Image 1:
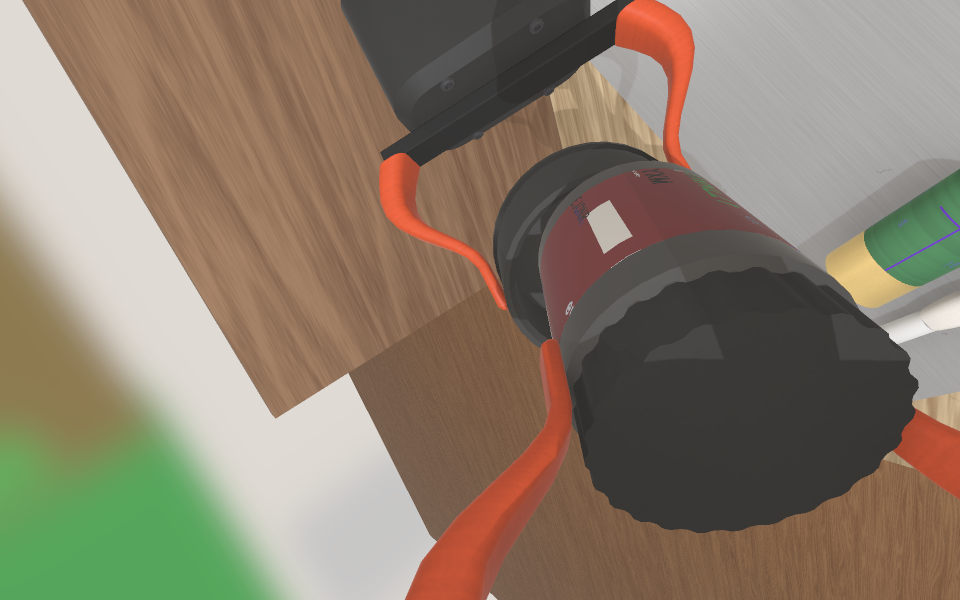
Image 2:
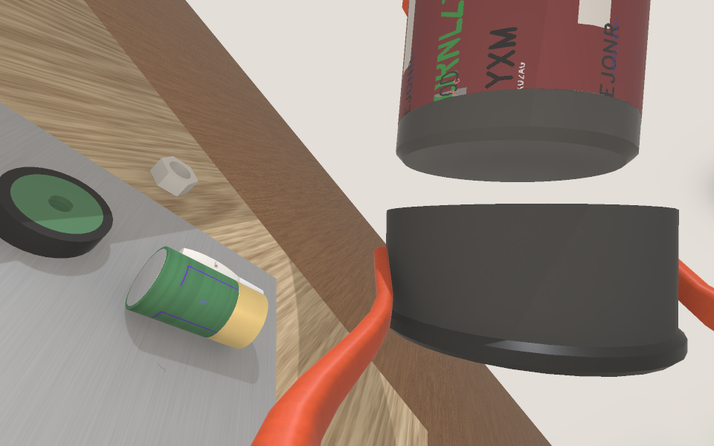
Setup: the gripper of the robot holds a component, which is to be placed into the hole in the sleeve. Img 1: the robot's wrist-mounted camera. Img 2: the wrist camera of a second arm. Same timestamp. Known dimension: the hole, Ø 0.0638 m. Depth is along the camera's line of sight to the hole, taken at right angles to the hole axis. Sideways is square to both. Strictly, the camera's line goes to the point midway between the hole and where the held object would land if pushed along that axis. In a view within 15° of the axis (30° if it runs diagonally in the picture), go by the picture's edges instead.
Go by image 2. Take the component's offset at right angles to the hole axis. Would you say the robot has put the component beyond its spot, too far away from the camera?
No
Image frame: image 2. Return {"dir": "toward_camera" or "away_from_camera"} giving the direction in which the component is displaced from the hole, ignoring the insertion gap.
{"dir": "toward_camera"}
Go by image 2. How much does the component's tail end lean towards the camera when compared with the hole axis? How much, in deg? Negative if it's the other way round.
-2
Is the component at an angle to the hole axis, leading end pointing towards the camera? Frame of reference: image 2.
Yes
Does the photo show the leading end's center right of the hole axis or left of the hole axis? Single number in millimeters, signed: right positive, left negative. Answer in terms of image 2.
-2.3
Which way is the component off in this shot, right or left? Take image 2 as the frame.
It's off to the left.
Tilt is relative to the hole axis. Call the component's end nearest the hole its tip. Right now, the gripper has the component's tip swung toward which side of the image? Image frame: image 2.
Left
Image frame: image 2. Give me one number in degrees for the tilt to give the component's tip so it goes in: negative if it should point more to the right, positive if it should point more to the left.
-4°
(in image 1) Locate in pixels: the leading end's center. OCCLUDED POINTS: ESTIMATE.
(630, 252)
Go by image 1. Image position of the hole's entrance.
(611, 276)
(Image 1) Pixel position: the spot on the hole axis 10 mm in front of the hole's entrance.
(620, 291)
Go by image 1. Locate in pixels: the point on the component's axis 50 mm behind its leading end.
(693, 358)
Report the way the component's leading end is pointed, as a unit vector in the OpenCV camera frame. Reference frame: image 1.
[0.02, -0.52, 0.85]
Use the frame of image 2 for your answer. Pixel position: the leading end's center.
(501, 166)
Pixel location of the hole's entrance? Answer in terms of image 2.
(510, 212)
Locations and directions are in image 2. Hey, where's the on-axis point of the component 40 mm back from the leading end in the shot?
(514, 13)
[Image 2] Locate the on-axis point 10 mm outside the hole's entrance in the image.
(510, 178)
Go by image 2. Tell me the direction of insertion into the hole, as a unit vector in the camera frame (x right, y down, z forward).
[-0.02, 1.00, -0.01]
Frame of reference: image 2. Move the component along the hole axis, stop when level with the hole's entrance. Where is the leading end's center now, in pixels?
(501, 209)
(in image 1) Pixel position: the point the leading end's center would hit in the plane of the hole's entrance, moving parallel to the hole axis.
(619, 237)
